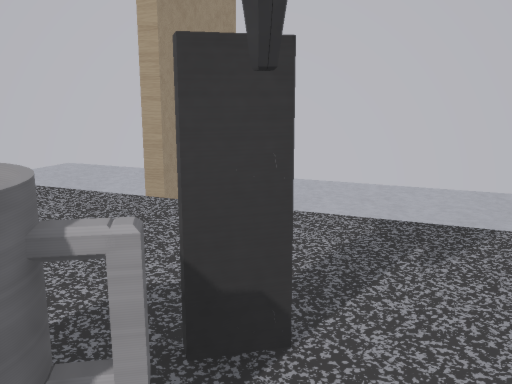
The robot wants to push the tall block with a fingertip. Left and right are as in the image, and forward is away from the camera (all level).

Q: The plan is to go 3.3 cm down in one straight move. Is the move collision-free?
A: Yes
